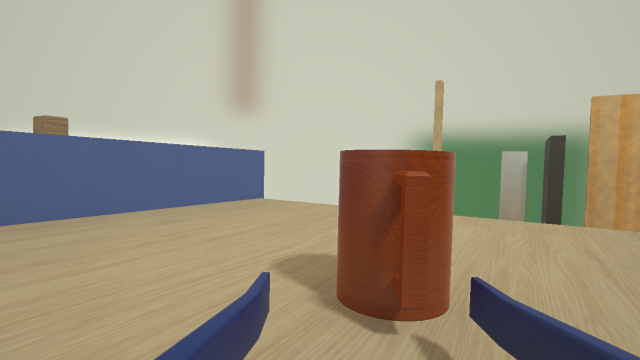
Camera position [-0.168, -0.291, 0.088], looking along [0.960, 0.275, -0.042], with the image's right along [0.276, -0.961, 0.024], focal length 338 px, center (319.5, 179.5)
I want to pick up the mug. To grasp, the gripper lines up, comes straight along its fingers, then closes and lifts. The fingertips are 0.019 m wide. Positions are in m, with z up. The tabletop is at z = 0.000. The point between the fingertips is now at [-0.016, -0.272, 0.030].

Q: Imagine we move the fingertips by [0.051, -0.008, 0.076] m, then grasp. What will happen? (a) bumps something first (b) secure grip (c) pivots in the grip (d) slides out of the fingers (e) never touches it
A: d

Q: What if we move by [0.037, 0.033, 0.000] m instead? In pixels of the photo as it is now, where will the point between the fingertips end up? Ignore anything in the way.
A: [321, 264]

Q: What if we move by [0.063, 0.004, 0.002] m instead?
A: [377, 254]

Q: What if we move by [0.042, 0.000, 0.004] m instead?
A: [379, 262]

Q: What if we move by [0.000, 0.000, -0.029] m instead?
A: [367, 356]
